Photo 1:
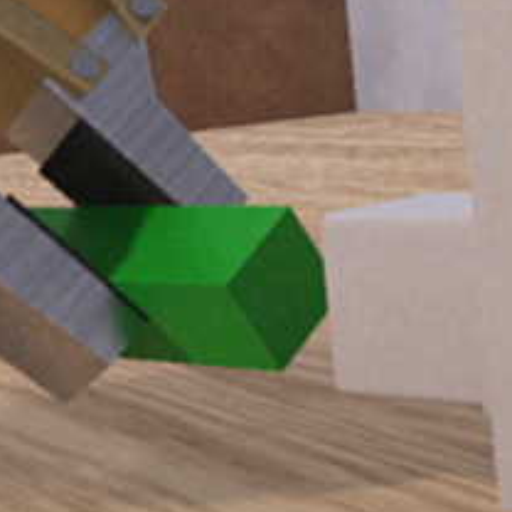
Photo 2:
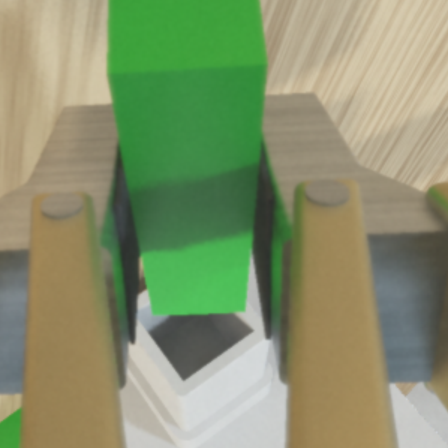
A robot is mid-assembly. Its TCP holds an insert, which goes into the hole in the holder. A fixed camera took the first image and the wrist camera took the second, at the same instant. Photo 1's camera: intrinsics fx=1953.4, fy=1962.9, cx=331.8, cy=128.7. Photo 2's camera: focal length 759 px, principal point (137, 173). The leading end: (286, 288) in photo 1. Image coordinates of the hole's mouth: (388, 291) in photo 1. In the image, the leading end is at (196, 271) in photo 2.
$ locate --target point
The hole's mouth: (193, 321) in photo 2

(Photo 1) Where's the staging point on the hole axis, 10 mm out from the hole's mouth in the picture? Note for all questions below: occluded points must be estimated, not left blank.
(334, 289)
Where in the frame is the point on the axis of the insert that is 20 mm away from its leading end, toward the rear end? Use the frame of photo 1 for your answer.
(191, 284)
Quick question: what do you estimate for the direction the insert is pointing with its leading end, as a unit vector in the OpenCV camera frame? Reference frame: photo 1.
[0.71, -0.03, -0.70]
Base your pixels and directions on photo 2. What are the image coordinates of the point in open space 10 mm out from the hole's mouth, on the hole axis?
(191, 302)
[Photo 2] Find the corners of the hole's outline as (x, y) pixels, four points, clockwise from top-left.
(133, 312), (202, 266), (254, 330), (183, 381)
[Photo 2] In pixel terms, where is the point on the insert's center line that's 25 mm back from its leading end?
(193, 202)
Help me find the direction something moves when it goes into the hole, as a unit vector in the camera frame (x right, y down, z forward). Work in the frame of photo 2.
[0.09, 0.53, 0.85]
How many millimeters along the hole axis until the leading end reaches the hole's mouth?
21 mm
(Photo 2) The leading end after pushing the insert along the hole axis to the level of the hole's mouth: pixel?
(198, 314)
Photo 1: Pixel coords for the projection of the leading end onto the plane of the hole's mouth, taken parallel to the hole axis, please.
(398, 293)
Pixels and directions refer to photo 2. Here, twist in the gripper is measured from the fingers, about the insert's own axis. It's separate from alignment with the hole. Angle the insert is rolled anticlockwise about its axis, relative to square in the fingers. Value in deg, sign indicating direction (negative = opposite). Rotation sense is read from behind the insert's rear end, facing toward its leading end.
0
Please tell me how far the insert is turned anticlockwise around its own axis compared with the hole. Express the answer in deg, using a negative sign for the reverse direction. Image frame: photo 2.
-34
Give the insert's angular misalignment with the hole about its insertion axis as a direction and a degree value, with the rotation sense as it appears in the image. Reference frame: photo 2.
clockwise 34 deg
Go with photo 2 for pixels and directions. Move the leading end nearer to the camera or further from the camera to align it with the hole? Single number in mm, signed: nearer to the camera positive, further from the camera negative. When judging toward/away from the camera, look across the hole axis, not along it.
1
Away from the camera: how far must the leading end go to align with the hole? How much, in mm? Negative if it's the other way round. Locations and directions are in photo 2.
-1
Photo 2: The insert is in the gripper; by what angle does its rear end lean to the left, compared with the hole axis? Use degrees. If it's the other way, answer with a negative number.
0
